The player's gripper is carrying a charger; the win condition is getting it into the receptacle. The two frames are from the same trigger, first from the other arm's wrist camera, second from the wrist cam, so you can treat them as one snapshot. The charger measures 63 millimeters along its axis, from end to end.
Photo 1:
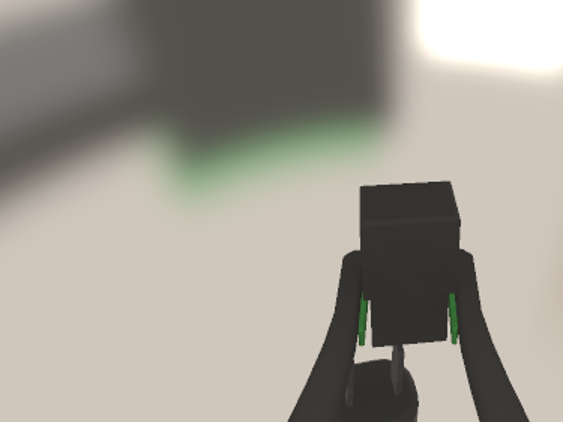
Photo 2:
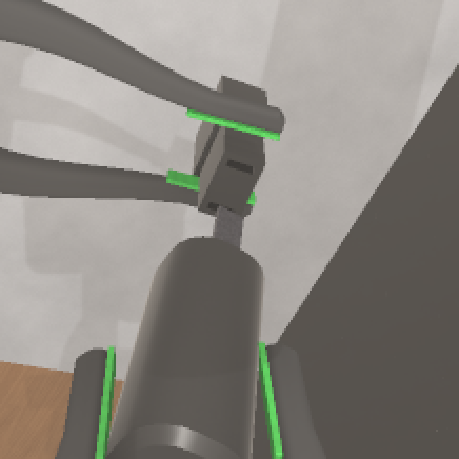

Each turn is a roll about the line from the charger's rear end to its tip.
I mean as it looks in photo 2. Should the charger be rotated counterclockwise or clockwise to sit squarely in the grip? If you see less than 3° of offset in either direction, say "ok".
Counterclockwise
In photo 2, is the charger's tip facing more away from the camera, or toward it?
Away
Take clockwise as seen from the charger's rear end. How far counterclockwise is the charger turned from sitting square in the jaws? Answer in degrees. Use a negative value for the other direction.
-30
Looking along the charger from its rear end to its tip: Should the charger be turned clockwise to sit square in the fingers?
No
